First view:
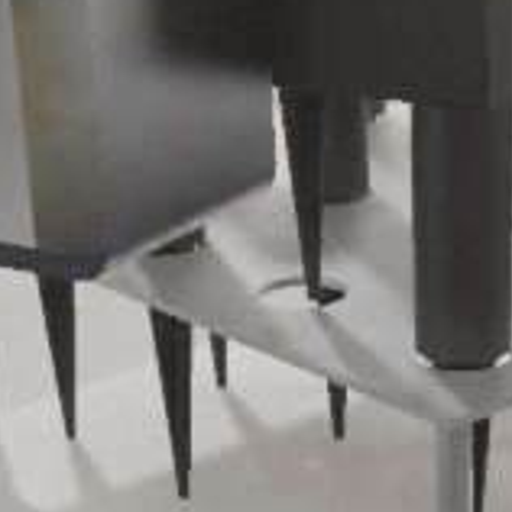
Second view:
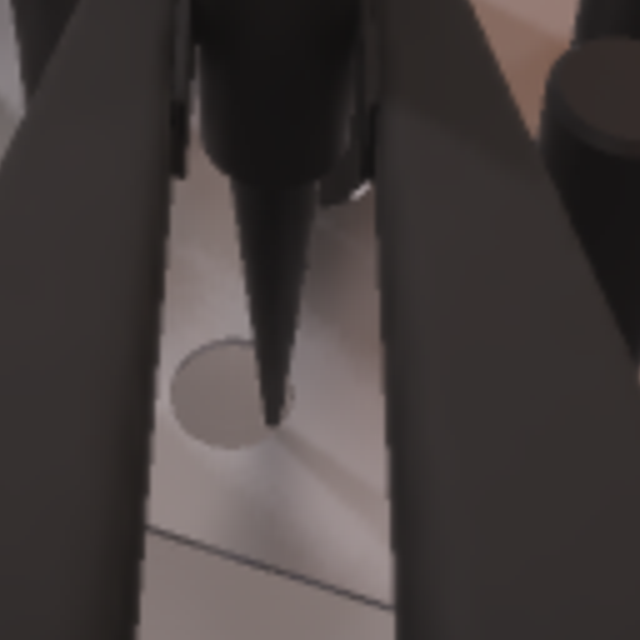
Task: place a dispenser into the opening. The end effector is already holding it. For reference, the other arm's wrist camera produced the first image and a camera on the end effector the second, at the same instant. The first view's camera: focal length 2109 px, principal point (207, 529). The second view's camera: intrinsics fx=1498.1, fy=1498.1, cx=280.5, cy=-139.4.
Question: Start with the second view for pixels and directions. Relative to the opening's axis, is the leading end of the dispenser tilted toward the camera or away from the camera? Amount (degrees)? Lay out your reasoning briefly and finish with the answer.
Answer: If it were straight, the dispenser would be seen about 32° from end-on
It's seen about 31° from end-on
Its top leans 32 - 31 = 1° toward the camera, so its leading end points away from the camera
So: away, 1 degree
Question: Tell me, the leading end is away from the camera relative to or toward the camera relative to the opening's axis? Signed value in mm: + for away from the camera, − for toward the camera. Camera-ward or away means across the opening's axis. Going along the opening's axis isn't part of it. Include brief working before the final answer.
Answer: The second view: leading end at (273, 420), opening at (232, 391)
The first view: leading end at (313, 298), opening at (302, 292)
Let g be the gap along the axis, d the offset away from the second view's camera, and s the offset to the right in the second view
s ≈ 4.6 mm
In the second view it looks -3.1 mm out along the axis: 0.54 g + 0.84 d - 0.02 s = -3.1
In the first view it looks -1.1 mm out along the axis: 0.94 g + 0.29 d - 0.18 s = -1.1
Solving: g = 1.0 mm, d = -4.2 mm
So: -4.2
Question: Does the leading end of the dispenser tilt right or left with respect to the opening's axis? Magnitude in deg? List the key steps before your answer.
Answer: Leading end at (273, 420)
50 mm back along its center line: (275, 116)
If it were straight, that would be at (278, 111)
The difference has a component of 3.2 px left
At about 11.02 px/mm, that's 3.2 / 11.02 = 0.3 mm
Its top leans asin(0.3 / 50) = 0° that way
So: 0 degrees
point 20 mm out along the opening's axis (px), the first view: (297, 166)
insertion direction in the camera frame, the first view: [0.06, 0.89, 0.44]
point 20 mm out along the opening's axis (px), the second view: (230, 283)
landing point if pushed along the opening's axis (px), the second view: (273, 425)
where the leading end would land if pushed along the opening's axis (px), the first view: (313, 305)
